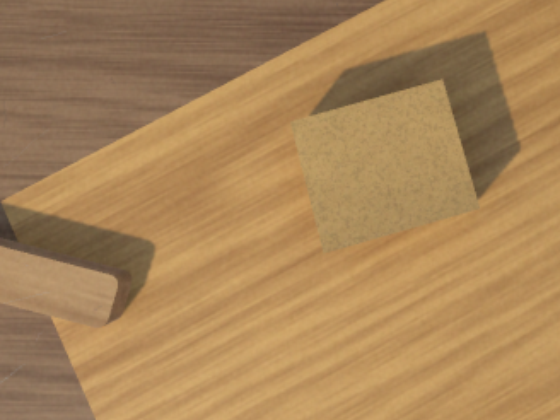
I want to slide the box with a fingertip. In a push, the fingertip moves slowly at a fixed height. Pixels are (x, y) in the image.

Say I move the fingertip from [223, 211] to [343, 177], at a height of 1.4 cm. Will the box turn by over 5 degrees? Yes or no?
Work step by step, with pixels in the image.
In the image, it goes mostly right.
The center of mass is at [385, 165].
The push's line passes through the center of mass.
Pushing right, through the center of mass, slides it with almost no turn.
Answer: No
